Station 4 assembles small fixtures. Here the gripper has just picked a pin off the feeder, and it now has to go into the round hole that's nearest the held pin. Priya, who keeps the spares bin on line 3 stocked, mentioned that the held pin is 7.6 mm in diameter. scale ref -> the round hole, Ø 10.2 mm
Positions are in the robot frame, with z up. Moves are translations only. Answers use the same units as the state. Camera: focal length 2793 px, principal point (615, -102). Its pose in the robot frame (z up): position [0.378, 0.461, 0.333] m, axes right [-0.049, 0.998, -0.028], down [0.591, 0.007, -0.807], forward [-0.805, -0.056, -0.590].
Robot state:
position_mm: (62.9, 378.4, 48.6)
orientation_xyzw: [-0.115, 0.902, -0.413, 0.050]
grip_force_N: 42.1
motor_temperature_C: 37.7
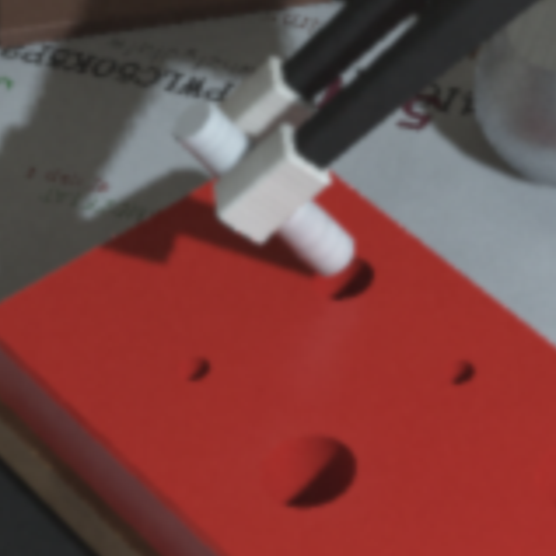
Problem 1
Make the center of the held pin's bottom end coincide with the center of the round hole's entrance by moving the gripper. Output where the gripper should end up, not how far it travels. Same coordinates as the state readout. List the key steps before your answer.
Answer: Now at (62.9, 378.4, 48.6)
Move by (1.0, 0.9, -3.5)
x: 62.9 + 1.0 = 63.9
y: 378.4 + 0.9 = 379.3
z: 48.6 - 3.5 = 45.1
Answer: (63.9, 379.3, 45.1)
